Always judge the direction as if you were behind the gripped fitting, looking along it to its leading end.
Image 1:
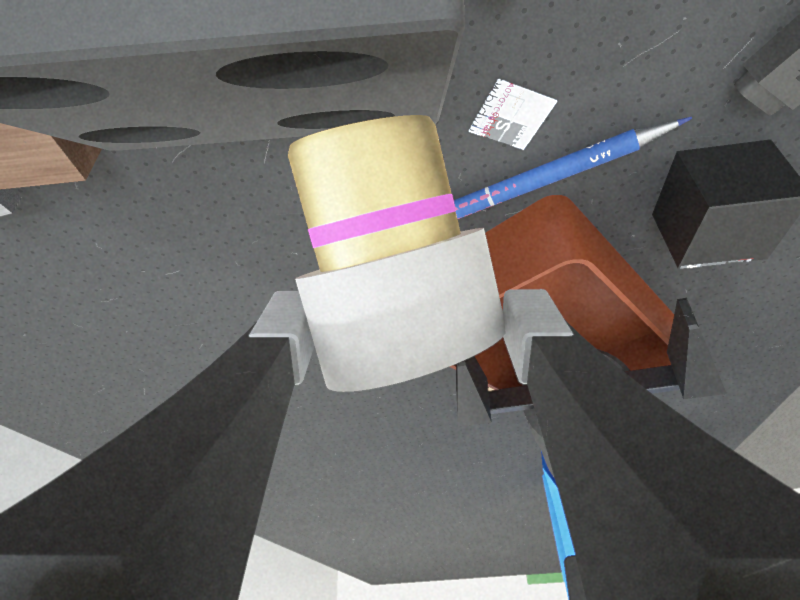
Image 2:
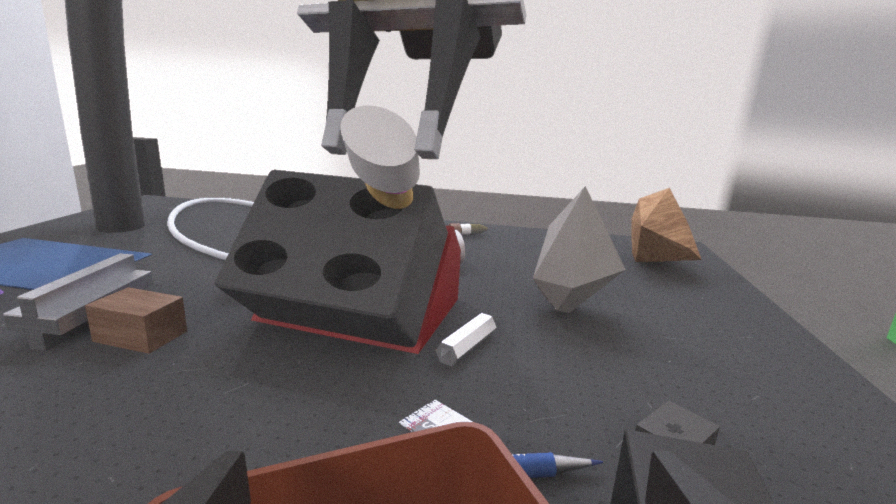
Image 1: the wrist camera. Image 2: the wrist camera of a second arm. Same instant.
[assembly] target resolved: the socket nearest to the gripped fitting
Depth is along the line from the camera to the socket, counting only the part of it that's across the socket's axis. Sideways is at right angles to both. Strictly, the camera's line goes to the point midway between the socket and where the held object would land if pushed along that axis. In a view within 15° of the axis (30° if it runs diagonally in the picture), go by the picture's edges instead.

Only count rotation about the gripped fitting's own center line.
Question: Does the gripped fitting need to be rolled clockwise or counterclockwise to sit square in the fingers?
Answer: Counterclockwise
